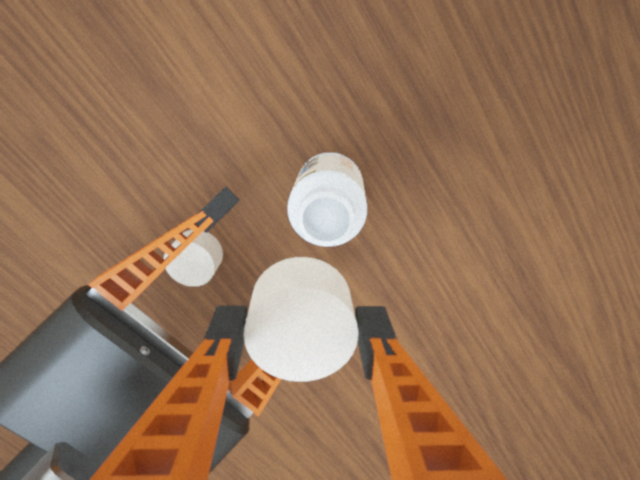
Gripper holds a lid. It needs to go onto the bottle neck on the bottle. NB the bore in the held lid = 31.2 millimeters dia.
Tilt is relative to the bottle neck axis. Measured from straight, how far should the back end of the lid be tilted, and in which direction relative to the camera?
3°, away from the camera
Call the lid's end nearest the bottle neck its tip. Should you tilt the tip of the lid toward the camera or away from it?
toward
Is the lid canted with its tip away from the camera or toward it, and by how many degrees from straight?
Tip away from the camera, 3°
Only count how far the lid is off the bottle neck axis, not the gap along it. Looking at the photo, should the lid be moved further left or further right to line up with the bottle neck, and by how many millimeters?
Further right, 5.4 mm
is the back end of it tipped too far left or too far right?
right
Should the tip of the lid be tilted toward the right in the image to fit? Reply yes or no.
yes
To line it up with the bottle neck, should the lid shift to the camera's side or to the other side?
the camera's side
